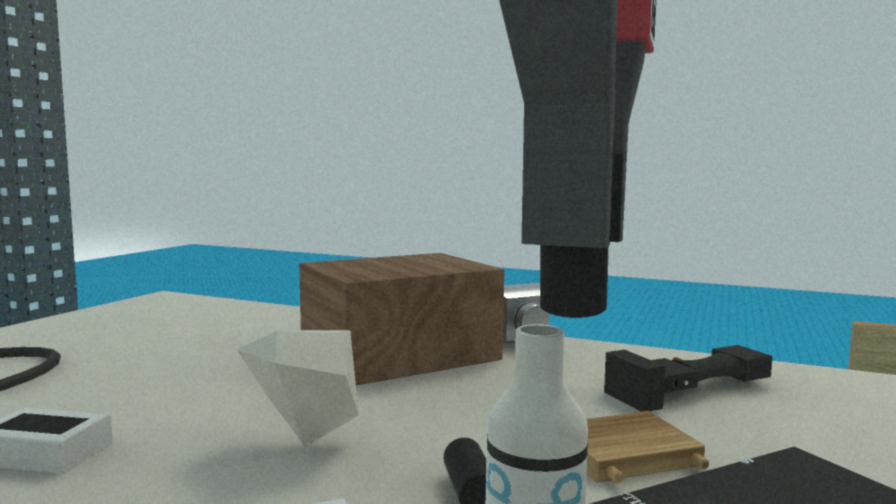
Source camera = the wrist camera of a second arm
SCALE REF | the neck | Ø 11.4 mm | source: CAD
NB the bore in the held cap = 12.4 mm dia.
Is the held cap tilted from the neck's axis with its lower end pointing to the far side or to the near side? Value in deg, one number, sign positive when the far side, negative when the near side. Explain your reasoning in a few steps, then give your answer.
If it were straight, the held cap would be seen about 78° from end-on
It's seen about 70° from end-on
Its top leans 78 - 70 = 8° to the near side, so its lower end points to the far side
Answer: 8
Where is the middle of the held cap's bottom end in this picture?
x=573, y=306
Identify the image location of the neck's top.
x=540, y=330
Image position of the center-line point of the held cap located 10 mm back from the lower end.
x=573, y=266
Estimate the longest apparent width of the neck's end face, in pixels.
48 px
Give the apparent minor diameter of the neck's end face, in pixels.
12 px
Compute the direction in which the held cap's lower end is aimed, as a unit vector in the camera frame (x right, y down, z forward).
[0.03, 0.97, 0.26]
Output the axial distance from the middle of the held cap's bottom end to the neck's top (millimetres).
5.7 mm
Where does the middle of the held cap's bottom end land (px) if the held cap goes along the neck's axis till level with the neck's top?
x=572, y=330
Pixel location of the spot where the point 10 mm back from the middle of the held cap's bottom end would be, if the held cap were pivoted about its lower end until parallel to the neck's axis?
x=574, y=265
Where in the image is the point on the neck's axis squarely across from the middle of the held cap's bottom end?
x=540, y=306
